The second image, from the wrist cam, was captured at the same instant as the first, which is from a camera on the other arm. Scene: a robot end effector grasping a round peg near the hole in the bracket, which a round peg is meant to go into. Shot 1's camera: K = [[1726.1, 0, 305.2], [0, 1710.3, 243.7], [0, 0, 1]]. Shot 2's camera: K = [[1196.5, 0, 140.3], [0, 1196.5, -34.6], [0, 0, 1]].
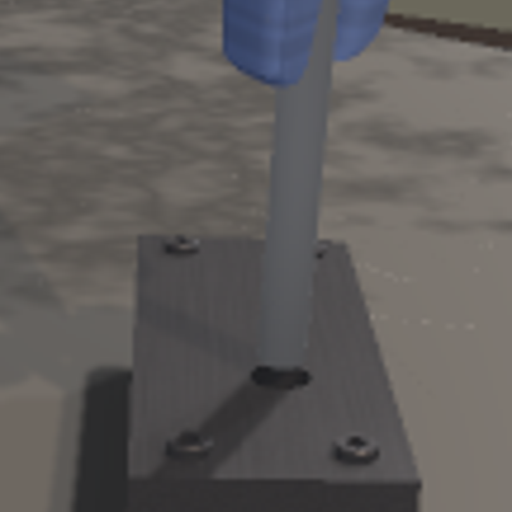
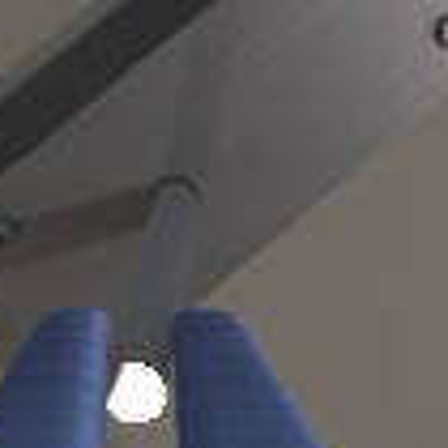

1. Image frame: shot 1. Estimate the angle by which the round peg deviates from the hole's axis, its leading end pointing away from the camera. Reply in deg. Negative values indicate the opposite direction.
15

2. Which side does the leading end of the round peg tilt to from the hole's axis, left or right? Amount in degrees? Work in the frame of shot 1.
1 degree left
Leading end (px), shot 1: (281, 354)
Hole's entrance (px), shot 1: (280, 376)
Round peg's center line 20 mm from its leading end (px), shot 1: (294, 193)
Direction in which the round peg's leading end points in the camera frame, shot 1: [-0.07, 0.83, 0.55]
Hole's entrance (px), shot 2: (172, 201)
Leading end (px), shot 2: (176, 205)
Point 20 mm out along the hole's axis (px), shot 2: (197, 238)
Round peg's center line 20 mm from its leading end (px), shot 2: (161, 273)
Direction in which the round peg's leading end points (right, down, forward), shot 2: [0.11, -0.15, 0.98]
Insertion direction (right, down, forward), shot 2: [-0.10, 0.01, 1.00]
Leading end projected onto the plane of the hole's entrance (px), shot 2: (173, 201)
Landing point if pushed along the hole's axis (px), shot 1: (280, 376)
